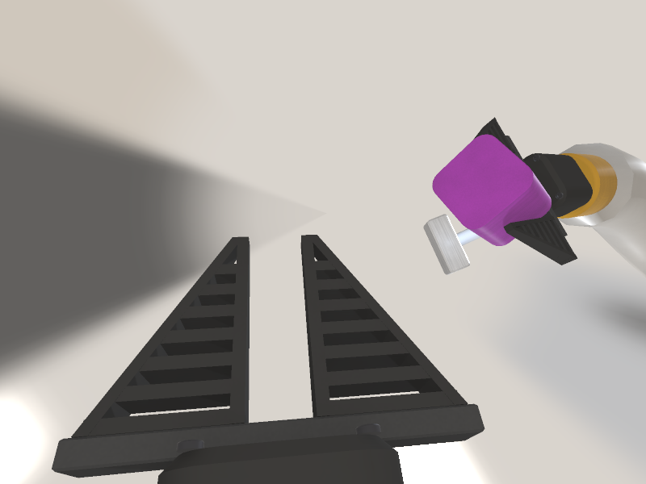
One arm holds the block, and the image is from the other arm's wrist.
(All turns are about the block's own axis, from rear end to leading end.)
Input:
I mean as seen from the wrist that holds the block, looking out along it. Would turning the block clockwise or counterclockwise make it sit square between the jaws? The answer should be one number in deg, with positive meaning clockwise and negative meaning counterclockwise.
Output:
-15
